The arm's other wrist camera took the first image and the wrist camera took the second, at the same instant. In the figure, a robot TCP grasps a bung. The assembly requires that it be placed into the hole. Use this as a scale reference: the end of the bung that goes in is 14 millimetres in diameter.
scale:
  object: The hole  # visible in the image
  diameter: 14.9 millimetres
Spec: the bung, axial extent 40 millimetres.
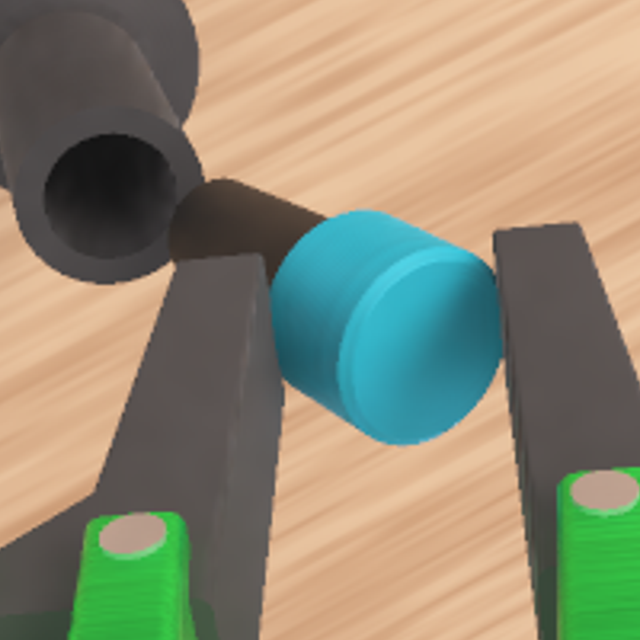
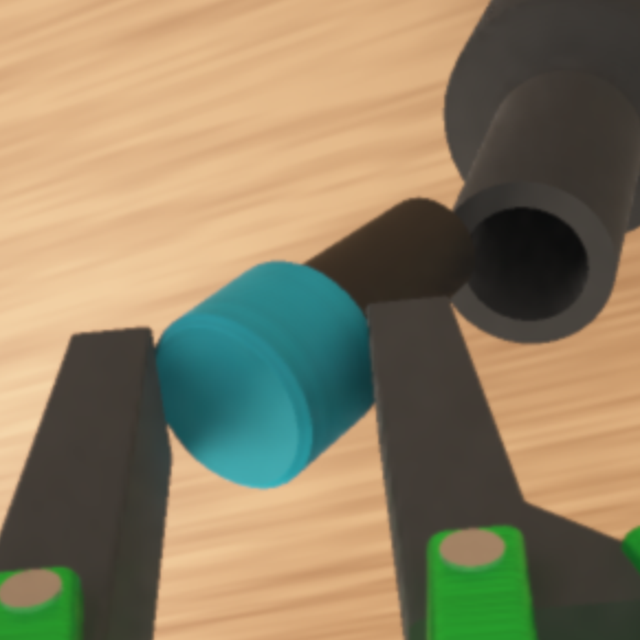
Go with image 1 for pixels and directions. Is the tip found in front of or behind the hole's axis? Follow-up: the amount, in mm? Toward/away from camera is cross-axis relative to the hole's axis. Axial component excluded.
6.7 mm behind
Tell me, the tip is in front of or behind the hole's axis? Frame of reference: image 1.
behind
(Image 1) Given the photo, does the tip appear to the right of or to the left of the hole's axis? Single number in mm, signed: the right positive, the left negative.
9.0
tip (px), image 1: (217, 231)
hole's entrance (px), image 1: (111, 197)
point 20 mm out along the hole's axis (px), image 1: (138, 267)
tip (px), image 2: (428, 246)
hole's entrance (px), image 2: (525, 265)
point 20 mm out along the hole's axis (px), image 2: (498, 344)
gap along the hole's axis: 5.2 mm
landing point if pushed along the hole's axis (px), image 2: (437, 228)
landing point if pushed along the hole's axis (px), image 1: (208, 214)
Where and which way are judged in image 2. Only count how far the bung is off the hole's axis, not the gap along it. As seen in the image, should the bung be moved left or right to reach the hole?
Right
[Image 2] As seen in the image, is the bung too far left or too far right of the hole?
Too far left
